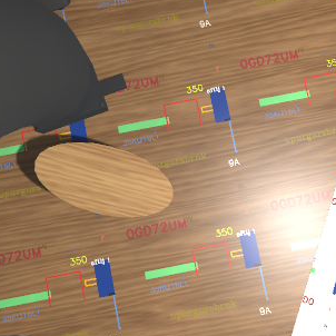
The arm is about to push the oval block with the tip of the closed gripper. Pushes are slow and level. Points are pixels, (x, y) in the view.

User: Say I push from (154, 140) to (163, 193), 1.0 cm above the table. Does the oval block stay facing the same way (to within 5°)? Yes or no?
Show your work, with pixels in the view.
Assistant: In the view, it goes mostly down.
The center of mass is at (105, 178).
The push's line passes right of the center of mass.
Pushing down, right of the center of mass, turns it clockwise.
Answer: No
